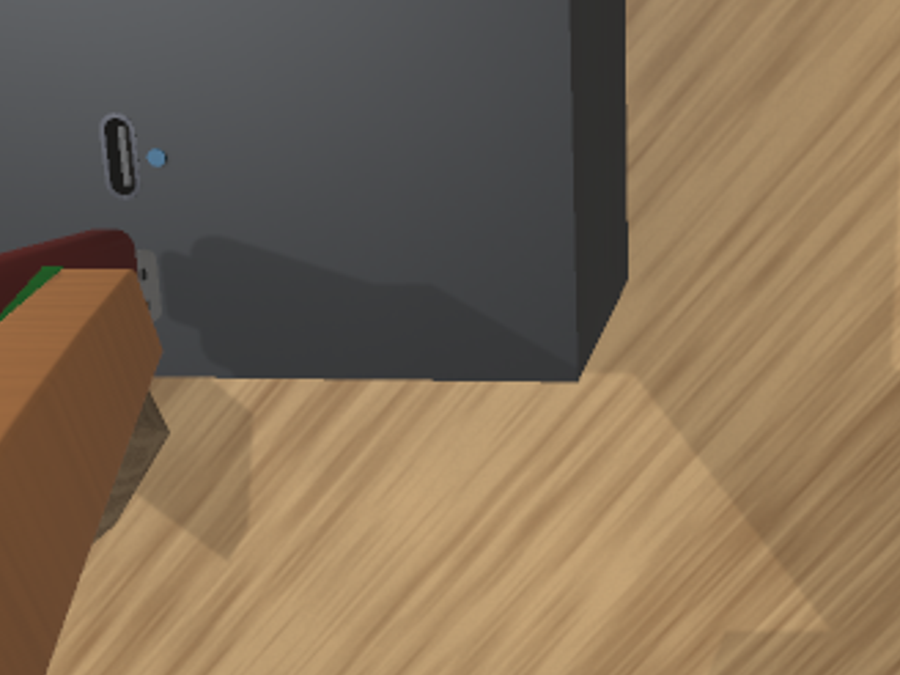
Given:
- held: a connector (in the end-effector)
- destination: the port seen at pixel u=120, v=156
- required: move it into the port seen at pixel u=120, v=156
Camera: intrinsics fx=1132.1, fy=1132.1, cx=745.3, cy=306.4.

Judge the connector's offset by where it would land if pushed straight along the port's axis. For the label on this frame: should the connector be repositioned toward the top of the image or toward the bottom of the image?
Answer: Top
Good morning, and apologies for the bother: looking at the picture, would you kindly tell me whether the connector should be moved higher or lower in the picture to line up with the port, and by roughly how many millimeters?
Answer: Higher, by 14.3 mm
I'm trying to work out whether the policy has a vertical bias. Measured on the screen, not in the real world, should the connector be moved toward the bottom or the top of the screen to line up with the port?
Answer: Top
